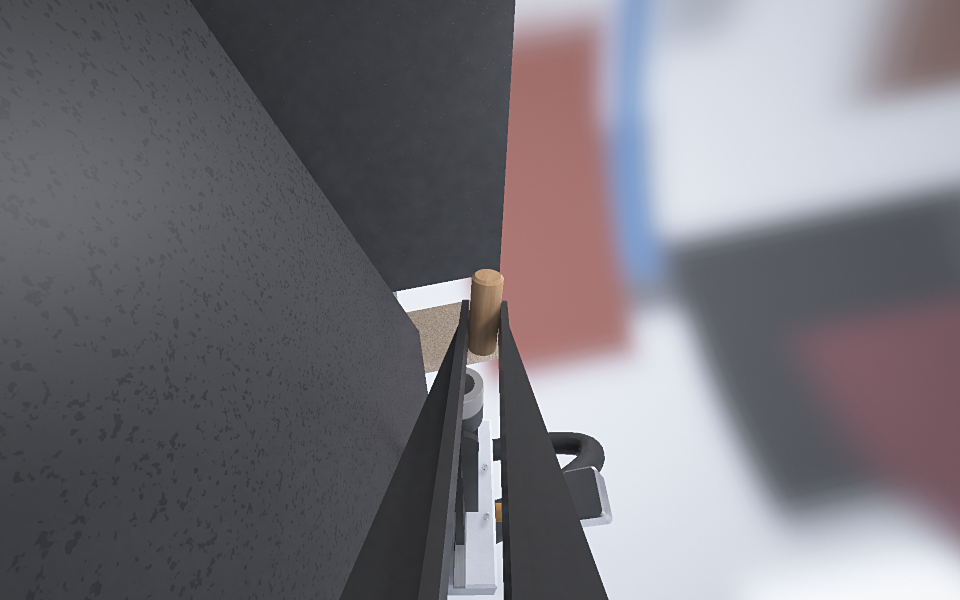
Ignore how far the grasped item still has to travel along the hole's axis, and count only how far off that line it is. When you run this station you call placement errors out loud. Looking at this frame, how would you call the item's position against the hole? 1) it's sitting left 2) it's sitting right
2

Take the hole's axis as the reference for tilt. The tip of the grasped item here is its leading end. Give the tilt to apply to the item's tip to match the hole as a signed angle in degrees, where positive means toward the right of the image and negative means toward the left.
+3°

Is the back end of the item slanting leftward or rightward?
It slants rightward.

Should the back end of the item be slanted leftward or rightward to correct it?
It should be slanted leftward.

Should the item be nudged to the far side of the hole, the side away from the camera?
Yes

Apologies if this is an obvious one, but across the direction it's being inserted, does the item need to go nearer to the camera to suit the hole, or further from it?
further

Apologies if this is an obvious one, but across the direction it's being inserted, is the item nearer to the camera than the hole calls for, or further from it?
nearer
